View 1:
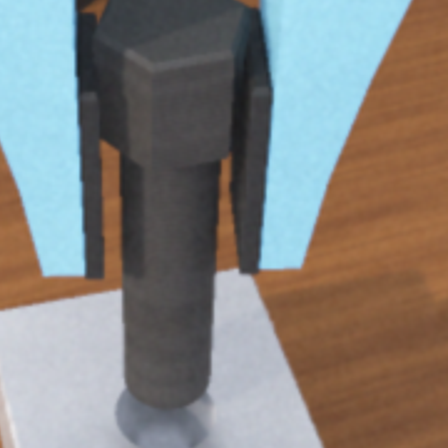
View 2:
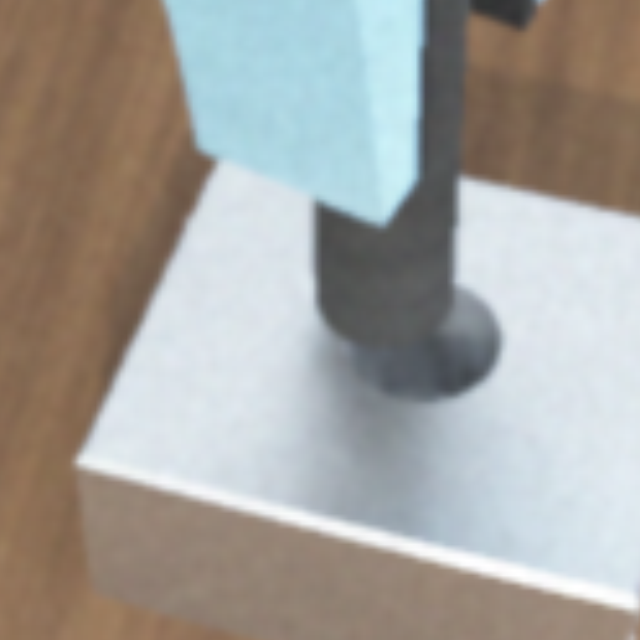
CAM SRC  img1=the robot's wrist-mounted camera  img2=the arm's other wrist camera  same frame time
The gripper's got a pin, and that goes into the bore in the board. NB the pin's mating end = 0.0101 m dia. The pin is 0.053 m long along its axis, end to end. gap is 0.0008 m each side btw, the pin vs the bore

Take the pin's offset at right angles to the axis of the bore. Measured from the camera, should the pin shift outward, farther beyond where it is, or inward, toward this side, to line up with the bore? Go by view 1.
Inward

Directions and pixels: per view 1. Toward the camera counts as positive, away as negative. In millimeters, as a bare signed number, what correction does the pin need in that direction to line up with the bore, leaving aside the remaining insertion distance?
3.4
